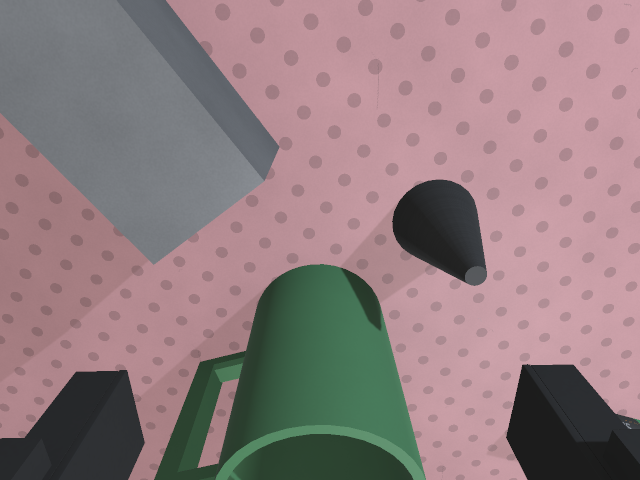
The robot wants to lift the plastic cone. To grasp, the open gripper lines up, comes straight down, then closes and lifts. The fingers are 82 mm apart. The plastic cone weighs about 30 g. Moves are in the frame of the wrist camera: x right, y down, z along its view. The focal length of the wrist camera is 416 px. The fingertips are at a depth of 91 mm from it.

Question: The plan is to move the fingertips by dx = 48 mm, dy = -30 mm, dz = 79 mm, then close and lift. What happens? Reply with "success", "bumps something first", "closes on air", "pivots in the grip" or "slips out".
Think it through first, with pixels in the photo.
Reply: Open fingertips: [340, 255] and [542, 252]
Their height above the table: 41 mm
Way in: clear.
The fingers overlap it by 18 mm from their tips.
Width at the pads: 18 mm
Once gripped, the pads press on it about 15° from head-on.
Weight: about 30 g
Center of mass: [444, 234], 0 mm horizontally from the middle of where it's gripped
The pads can hold that.
Answer: success

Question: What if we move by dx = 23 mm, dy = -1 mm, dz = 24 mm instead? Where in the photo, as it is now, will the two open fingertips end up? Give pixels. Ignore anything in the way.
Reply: [258, 369] and [555, 364]

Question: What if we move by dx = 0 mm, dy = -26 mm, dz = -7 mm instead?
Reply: [122, 289] and [528, 284]

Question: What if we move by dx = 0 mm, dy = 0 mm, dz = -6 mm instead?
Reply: [123, 419] and [527, 414]
